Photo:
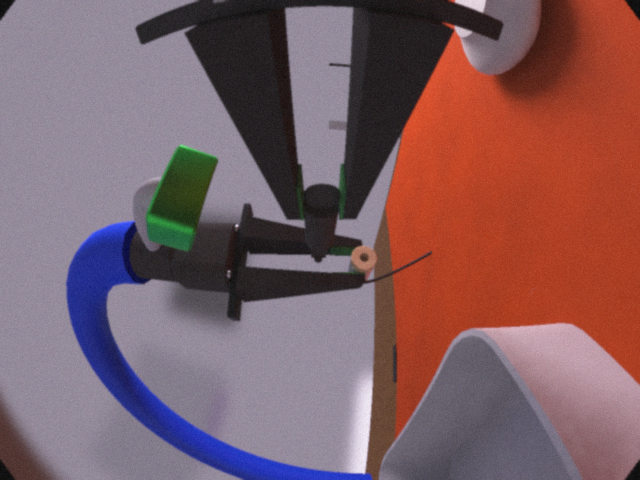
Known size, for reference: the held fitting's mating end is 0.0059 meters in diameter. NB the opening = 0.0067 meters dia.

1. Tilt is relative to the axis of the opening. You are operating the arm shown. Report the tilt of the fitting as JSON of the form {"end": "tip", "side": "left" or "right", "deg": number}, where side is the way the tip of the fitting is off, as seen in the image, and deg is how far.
{"end": "tip", "side": "left", "deg": 2}
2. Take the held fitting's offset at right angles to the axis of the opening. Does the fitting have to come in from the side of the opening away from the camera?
No
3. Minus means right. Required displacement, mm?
-30.8 mm
